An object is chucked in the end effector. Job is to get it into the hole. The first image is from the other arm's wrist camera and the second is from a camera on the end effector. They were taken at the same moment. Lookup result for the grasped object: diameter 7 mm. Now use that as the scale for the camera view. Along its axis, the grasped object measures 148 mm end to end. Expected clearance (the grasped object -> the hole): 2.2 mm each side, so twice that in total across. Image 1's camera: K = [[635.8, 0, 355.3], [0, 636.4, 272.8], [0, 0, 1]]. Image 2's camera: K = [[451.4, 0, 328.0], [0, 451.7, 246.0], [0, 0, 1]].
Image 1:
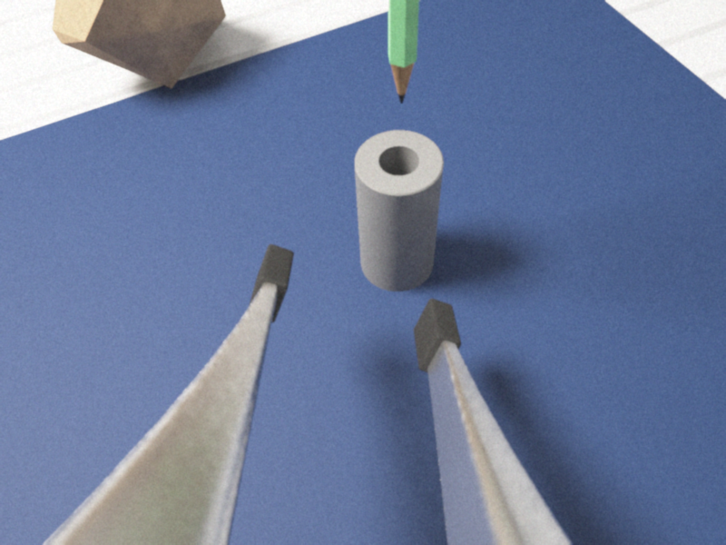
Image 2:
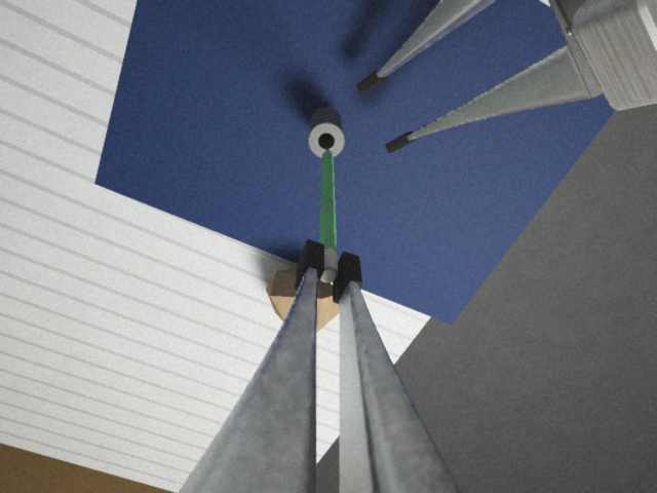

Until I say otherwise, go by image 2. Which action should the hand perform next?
It's lined up and straight, so guide it straight in.
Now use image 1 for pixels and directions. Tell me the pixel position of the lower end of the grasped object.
(401, 102)
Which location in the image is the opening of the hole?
(398, 160)
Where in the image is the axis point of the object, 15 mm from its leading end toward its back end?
(402, 51)
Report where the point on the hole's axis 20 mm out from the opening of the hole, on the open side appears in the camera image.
(399, 104)
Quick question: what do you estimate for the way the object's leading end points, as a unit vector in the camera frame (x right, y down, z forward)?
[0.04, 0.56, 0.83]
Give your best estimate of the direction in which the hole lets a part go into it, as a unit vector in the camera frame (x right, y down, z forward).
[0.04, 0.56, 0.83]
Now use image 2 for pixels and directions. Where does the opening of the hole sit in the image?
(326, 141)
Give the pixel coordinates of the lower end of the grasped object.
(327, 149)
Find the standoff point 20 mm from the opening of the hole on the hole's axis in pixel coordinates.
(326, 150)
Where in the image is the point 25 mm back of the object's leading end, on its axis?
(327, 162)
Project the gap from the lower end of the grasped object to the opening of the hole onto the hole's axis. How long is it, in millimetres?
22.0 mm
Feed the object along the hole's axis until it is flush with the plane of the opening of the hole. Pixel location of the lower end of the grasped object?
(327, 139)
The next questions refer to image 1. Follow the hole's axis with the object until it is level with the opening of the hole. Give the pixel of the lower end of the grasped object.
(400, 164)
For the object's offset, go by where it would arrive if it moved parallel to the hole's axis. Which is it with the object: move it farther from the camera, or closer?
Move it farther from the camera, 1.4 mm.
